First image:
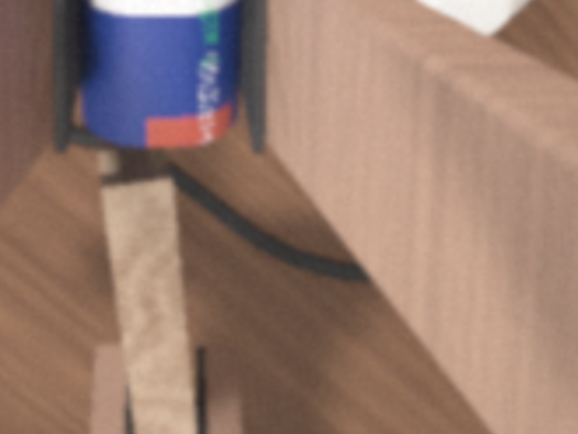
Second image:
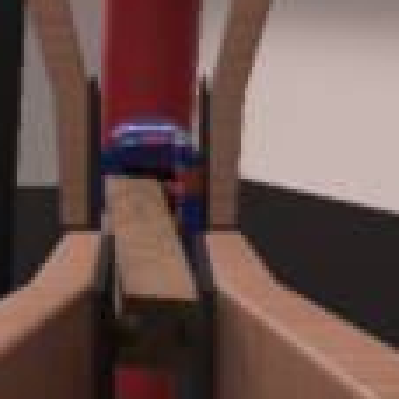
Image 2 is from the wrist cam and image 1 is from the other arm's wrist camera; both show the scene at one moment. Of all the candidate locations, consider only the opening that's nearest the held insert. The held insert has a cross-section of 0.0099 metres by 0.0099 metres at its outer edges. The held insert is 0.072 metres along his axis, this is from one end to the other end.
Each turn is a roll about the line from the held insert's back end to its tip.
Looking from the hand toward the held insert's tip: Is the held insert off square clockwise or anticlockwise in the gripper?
Clockwise
